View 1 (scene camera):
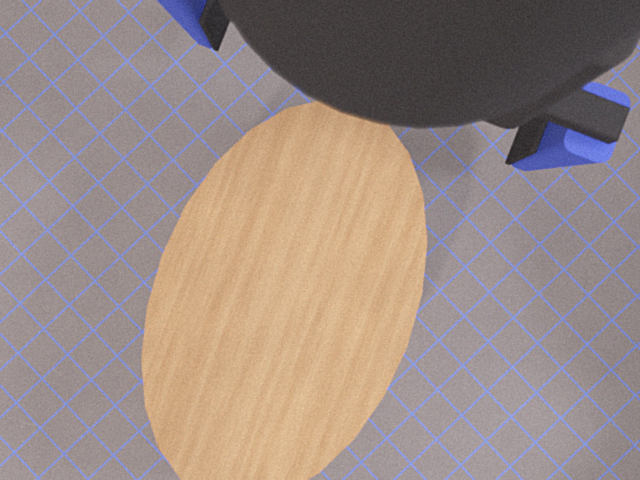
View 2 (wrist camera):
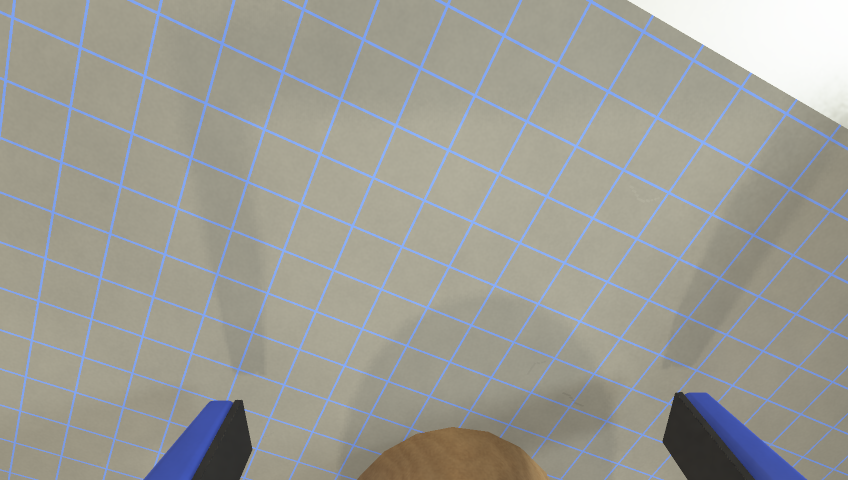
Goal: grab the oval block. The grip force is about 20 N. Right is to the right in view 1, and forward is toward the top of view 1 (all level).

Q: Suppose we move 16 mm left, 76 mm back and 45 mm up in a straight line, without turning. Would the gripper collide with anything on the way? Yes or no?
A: No
